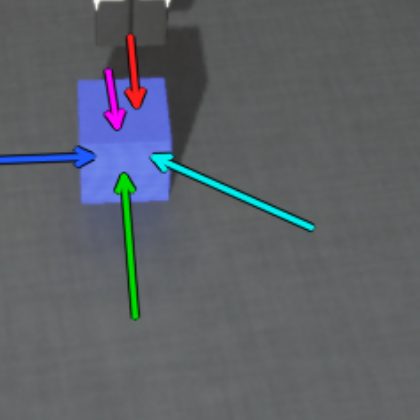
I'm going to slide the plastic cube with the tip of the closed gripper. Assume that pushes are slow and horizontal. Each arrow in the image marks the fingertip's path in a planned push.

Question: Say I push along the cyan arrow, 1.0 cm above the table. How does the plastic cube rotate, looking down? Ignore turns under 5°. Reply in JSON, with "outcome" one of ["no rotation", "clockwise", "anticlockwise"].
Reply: {"outcome": "clockwise"}
